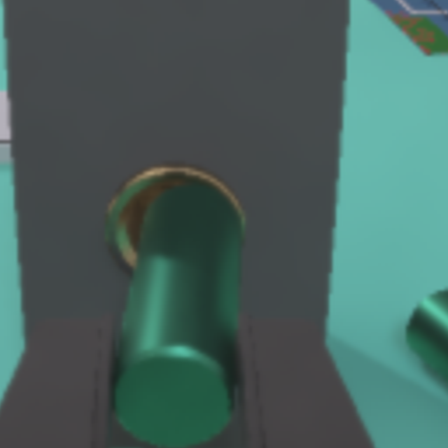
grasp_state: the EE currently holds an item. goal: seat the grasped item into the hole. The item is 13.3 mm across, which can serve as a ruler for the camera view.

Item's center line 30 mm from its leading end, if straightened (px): (188, 349)
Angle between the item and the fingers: 4 degrees
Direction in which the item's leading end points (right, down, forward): [0.08, -0.56, 0.82]
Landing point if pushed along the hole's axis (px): (194, 205)
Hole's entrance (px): (174, 233)

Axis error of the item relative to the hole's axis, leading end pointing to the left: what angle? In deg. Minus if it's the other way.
-2
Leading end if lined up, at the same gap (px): (173, 255)

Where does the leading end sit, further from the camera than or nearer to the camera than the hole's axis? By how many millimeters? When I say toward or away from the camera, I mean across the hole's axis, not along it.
Nearer, 4.4 mm

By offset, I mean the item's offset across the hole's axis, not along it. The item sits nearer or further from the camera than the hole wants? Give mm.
Nearer, 4.4 mm.
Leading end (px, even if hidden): (193, 227)

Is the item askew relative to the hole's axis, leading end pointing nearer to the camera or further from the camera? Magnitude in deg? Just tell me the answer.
0 degrees
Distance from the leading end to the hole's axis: 5.1 mm
